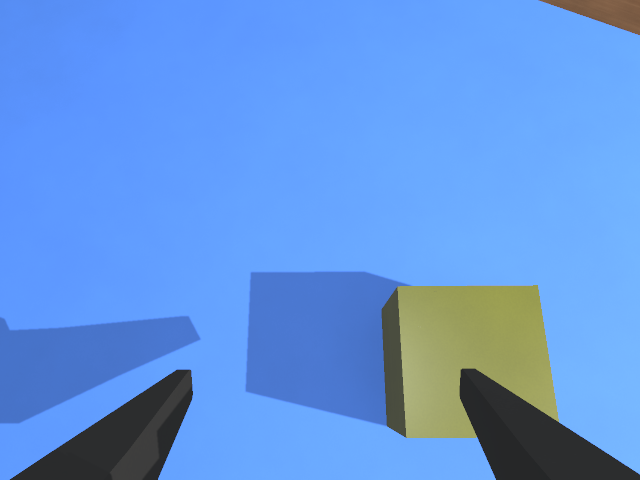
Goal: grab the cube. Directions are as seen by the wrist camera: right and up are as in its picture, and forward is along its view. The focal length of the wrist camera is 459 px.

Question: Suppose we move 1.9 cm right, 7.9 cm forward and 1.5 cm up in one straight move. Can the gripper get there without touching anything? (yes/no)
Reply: no

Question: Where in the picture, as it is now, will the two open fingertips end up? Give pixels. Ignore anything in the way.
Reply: (270, 306) and (450, 305)

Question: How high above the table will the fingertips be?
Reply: 3.0 cm
